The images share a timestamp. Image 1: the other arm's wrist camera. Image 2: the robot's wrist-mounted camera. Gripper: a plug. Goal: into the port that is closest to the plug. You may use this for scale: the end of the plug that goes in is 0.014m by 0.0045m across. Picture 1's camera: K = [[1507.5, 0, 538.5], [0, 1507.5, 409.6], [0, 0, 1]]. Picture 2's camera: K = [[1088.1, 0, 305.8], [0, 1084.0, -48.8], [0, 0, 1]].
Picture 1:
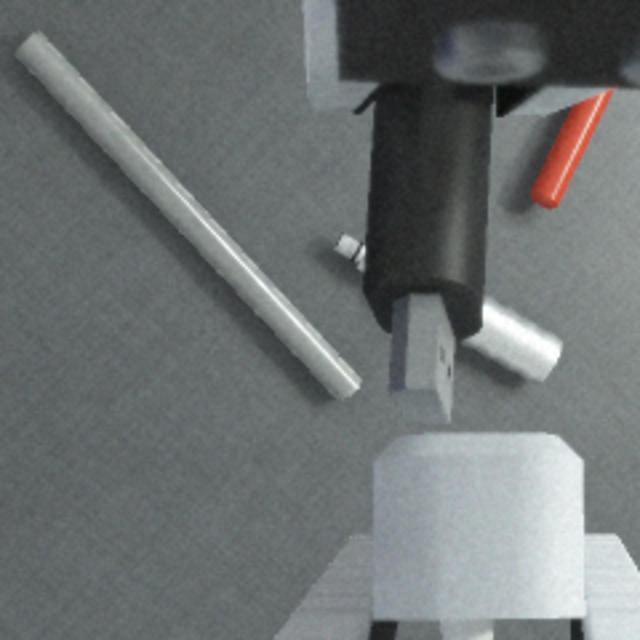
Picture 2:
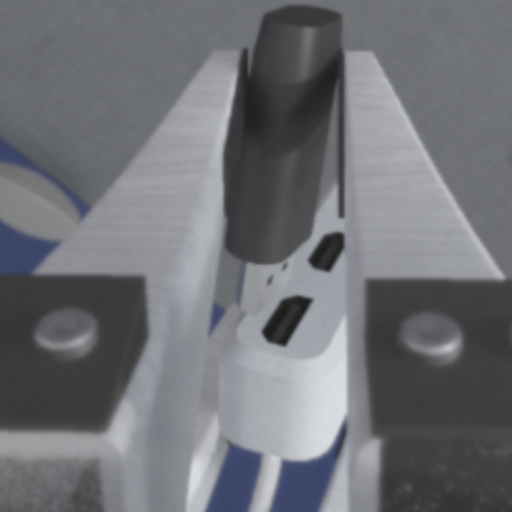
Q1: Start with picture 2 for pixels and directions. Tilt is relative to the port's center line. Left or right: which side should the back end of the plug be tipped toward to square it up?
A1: Left
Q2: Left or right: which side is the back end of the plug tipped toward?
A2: Right
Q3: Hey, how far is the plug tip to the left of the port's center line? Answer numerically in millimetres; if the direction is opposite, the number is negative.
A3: 4.3
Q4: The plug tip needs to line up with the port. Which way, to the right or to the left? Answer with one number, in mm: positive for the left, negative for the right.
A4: -4.3
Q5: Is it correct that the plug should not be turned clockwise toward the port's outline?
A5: Yes
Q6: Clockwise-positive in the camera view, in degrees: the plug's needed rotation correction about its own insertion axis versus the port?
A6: -4°
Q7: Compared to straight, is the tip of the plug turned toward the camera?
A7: Yes
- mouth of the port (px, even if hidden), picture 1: (466,443)
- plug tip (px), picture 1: (419,407)
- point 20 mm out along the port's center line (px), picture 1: (465,233)
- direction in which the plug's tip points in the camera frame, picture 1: [-0.03, 0.97, -0.24]
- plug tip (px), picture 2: (260,294)
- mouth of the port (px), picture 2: (286,318)
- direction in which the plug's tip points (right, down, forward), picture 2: [-0.15, 0.98, 0.15]
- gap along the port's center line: 3.4 mm
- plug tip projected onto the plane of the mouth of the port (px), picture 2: (259,313)
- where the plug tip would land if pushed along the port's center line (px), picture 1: (419,443)
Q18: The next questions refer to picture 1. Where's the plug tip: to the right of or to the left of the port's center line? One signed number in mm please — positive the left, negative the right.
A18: 4.4
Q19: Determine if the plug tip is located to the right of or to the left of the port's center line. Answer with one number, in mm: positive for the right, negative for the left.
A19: -4.4
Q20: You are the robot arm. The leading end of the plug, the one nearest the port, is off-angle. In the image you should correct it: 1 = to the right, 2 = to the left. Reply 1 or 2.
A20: 1
